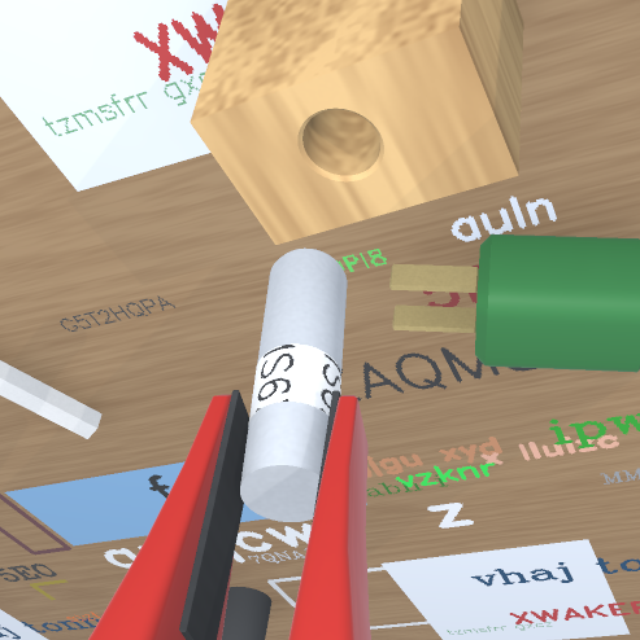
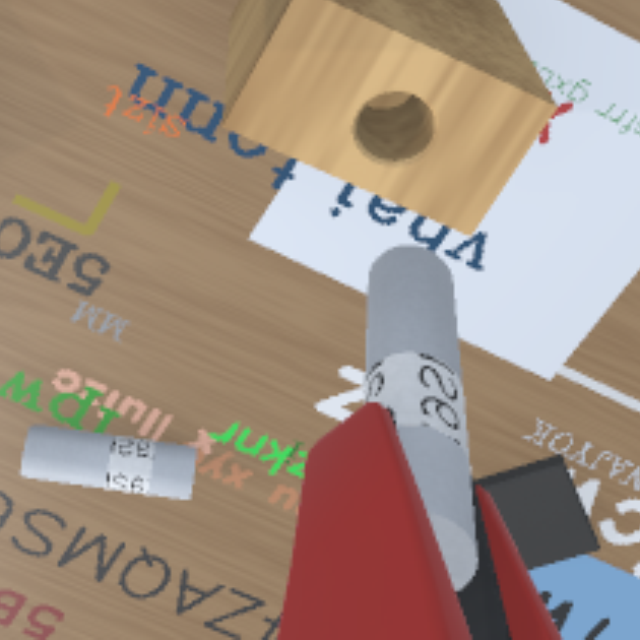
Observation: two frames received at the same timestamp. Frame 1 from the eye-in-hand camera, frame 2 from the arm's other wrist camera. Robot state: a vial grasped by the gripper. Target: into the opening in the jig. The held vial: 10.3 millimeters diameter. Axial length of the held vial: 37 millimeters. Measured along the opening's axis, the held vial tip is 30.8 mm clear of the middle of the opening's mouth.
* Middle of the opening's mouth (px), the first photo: (341, 146)
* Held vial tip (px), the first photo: (308, 276)
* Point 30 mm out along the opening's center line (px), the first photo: (315, 289)
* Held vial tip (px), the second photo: (410, 276)
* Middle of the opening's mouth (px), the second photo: (396, 128)
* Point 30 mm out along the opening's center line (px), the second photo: (427, 256)
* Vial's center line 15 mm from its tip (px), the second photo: (412, 367)
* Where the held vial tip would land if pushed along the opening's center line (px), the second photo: (381, 142)
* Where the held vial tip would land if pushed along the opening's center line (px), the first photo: (336, 128)
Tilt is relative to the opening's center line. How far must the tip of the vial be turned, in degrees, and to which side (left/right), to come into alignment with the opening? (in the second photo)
7 degrees, left
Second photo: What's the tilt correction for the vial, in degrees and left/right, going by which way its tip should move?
7° left
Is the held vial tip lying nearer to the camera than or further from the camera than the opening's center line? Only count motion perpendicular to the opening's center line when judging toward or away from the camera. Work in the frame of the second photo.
Further
